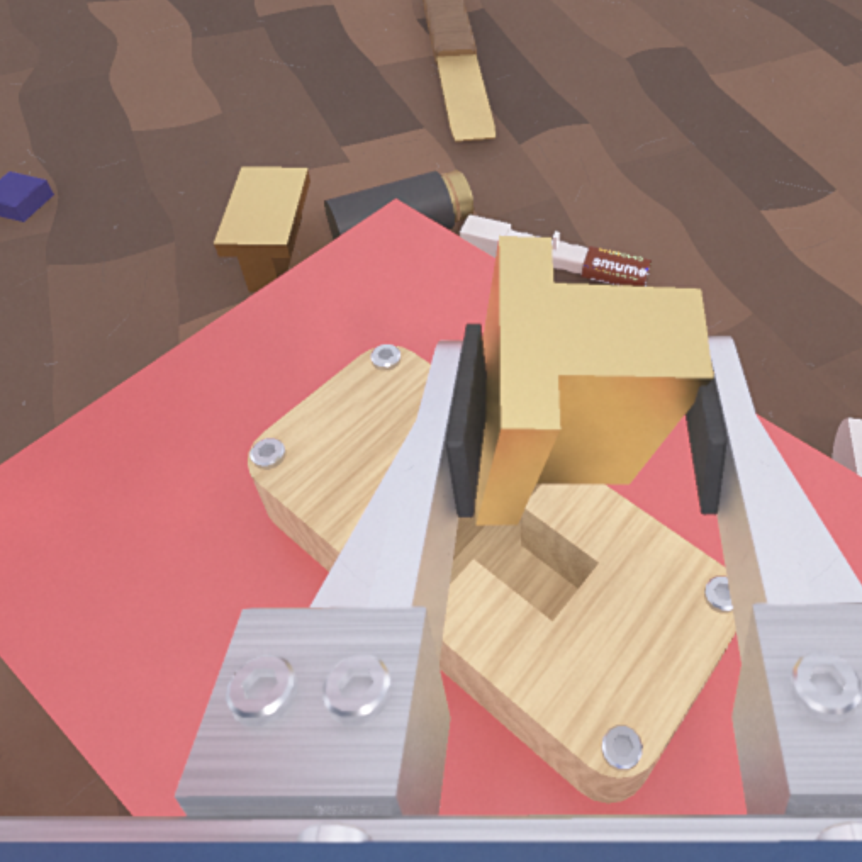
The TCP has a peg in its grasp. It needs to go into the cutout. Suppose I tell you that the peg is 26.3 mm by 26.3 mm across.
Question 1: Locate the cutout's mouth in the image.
(518, 547)

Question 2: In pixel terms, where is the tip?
(552, 448)

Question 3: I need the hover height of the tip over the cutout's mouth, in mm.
29.5 mm

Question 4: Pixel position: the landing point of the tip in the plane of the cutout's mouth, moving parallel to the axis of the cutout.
(545, 529)

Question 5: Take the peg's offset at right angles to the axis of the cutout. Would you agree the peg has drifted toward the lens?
No

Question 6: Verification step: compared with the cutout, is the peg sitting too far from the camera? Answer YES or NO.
YES

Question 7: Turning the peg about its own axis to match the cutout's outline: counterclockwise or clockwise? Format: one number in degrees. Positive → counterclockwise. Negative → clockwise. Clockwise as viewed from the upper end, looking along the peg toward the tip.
-42

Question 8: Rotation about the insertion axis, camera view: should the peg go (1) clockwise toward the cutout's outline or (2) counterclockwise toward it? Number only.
1

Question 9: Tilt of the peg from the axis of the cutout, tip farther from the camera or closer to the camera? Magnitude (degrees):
farther, 14 degrees

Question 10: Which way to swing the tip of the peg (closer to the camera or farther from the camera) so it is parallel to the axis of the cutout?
closer

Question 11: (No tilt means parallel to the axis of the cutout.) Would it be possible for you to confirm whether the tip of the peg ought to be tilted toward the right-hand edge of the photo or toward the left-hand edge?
It ought to be tilted toward the right-hand edge.

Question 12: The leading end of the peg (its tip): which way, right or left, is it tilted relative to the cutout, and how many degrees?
Left, 6°
